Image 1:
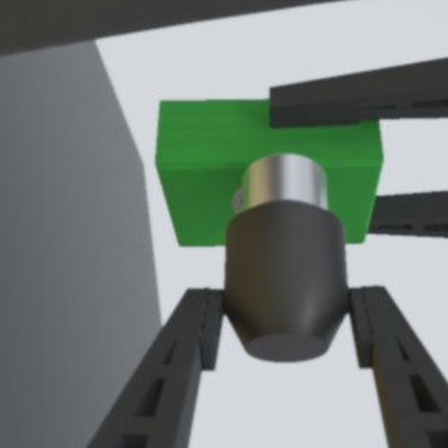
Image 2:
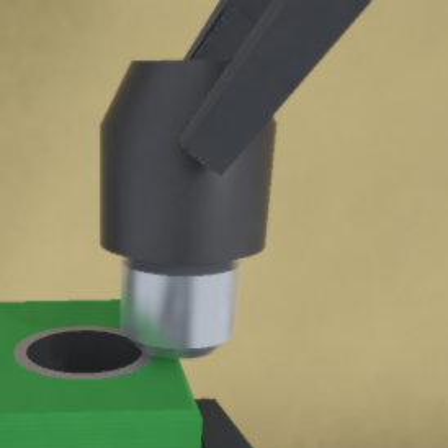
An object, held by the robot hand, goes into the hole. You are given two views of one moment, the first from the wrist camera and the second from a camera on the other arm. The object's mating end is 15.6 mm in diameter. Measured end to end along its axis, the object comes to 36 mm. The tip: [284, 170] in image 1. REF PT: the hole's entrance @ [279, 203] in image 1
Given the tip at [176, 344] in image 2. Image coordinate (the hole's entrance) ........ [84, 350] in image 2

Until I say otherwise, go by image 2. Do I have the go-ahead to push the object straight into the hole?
Not yet. Move the object 12.7 mm left. Then push it straight in.
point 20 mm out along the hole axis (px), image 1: [282, 291]
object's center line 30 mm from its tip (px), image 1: [286, 317]
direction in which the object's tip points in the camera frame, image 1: [-0.02, -0.89, 0.45]
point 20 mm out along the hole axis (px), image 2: [82, 204]
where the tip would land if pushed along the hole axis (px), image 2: [176, 351]
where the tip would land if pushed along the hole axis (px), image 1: [284, 166]
